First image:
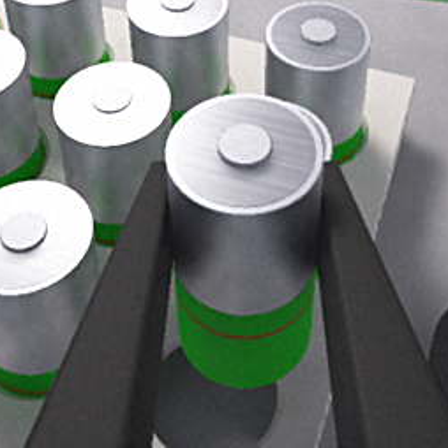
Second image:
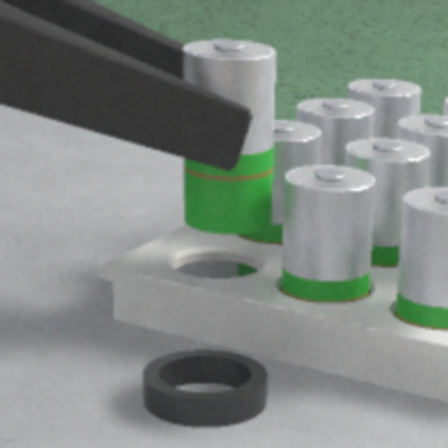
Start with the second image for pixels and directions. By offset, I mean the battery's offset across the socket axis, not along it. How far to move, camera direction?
8 mm away from the camera.
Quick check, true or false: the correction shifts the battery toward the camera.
False
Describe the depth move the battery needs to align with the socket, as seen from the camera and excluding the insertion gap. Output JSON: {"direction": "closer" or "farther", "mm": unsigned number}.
{"direction": "farther", "mm": 8}
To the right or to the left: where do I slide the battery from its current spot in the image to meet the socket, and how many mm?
To the left, 3 mm
